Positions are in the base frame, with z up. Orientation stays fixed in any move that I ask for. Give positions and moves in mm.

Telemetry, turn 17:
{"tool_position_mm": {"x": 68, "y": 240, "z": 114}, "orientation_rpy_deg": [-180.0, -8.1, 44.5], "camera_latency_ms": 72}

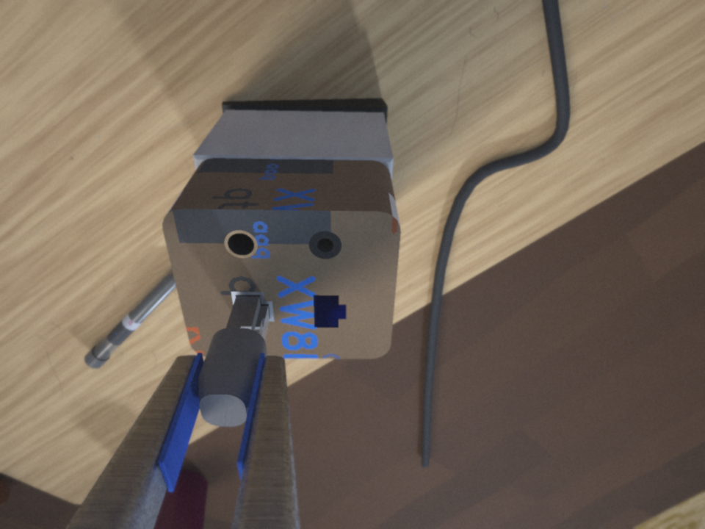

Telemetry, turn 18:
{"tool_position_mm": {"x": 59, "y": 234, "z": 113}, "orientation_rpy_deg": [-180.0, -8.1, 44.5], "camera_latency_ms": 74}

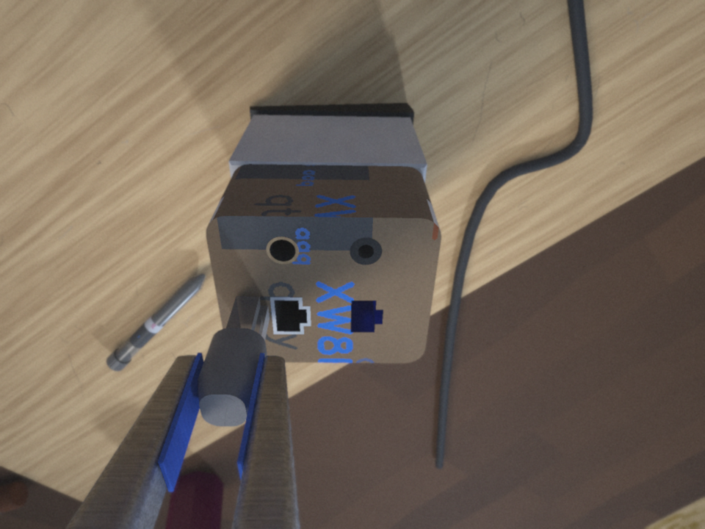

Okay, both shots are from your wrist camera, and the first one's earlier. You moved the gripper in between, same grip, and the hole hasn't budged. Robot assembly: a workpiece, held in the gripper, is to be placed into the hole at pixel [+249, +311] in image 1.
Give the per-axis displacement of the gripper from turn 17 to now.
{"x": -9, "y": -6, "z": -1}
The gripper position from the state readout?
{"x": 59, "y": 234, "z": 113}
